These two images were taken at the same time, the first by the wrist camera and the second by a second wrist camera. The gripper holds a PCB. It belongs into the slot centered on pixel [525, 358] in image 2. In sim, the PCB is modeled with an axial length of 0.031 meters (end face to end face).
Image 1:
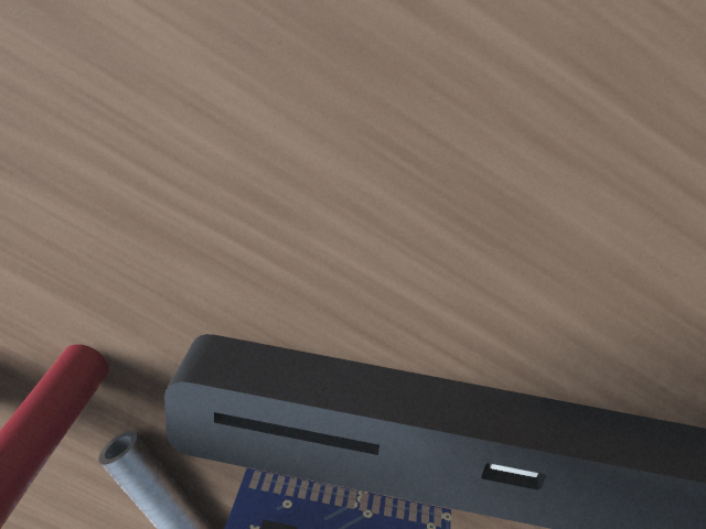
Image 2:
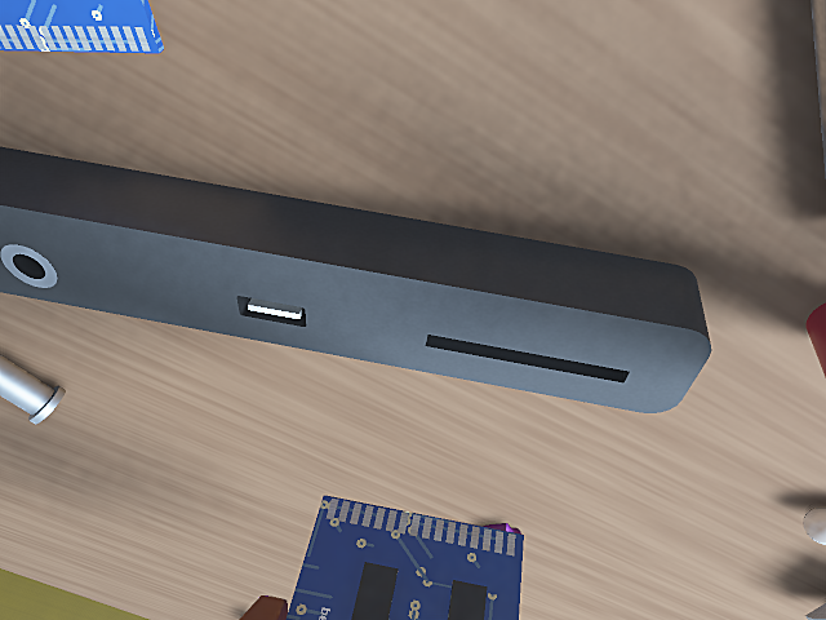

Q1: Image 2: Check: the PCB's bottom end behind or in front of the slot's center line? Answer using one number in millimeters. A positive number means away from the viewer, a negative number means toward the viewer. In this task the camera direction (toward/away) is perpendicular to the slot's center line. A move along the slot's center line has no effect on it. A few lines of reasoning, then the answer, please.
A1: Image 2: leading end at (422, 516), slot at (525, 358)
Image 1: leading end at (347, 490), slot at (296, 433)
Let g be the gap along the axis, d the offset away from image 2's camera, and s the offset to the right in image 2
s ≈ -14.0 mm
In image 2 it looks 27.7 mm out along the axis: 0.74 g + 0.67 d + 0.06 s = 27.7
In image 1 it looks 6.5 mm out along the axis: 0.75 g - 0.65 d + 0.13 s = 6.5
Solving: g = 24.5 mm, d = 15.5 mm
So: 15.5

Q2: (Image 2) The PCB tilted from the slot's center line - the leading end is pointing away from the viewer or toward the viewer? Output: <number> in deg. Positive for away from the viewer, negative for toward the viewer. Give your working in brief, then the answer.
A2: Leading end at (422, 516)
10 mm back along its center line: (411, 575)
If it were straight, that would be at (411, 574)
The difference has a component of 1.0 px away from the viewer
At about 2.63 px/mm, that's 1.0 / 2.63 = 0.4 mm
Its back end leans asin(0.4 / 10) = 2° that way, so its leading end points toward the viewer
So: -2

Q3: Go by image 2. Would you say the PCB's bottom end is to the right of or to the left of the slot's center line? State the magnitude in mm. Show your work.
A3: Leading end at (422, 516), slot at (525, 358)
Gap along the axis ≈ 24.5 mm
Pushed straight in, it lands at (443, 400)
Its miss has a component of 75.5 px to the left
Scale that way ≈ 5.4 px/mm
Offset = 75.5 / 5.4 = 14.0 mm
So: Left, 14.0 mm
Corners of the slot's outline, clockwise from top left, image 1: (214, 412), (380, 444), (378, 455), (214, 422)
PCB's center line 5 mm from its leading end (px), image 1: (342, 515)
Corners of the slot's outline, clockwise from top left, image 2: (426, 334), (629, 371), (624, 383), (425, 346)
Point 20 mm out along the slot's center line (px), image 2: (518, 455)
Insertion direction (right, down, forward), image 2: [0.17, -0.69, 0.70]
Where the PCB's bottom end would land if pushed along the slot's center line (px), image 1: (366, 388)

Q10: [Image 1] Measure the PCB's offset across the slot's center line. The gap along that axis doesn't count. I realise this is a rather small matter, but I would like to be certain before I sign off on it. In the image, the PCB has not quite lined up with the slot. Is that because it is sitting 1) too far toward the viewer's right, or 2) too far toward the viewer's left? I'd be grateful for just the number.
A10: 1

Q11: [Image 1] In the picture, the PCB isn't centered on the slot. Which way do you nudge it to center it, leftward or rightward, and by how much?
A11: Leftward, 11.7 mm
